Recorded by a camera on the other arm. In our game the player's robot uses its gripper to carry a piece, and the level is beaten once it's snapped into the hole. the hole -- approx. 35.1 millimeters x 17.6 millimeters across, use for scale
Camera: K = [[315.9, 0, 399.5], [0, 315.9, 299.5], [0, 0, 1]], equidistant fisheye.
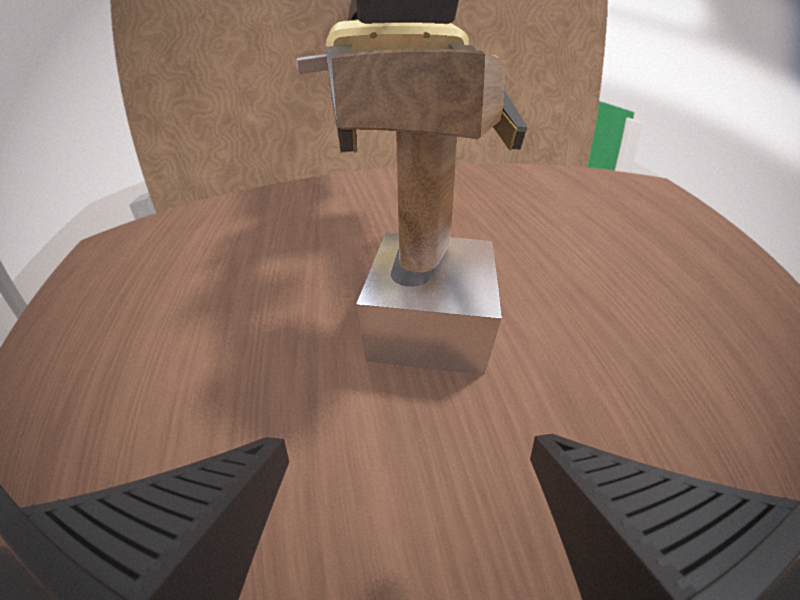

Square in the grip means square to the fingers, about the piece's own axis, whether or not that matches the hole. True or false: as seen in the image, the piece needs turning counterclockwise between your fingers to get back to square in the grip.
True

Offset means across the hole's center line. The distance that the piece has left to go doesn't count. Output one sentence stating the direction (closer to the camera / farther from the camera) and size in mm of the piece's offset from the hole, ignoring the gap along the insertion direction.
The piece is 5.6 mm farther from the camera.

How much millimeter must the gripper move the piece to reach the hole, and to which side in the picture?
5.4 mm to the left

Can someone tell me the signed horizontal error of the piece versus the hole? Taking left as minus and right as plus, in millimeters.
+5.4 mm

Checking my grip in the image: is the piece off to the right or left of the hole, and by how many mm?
Right, 5.4 mm

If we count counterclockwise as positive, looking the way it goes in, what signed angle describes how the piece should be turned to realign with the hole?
14.7°
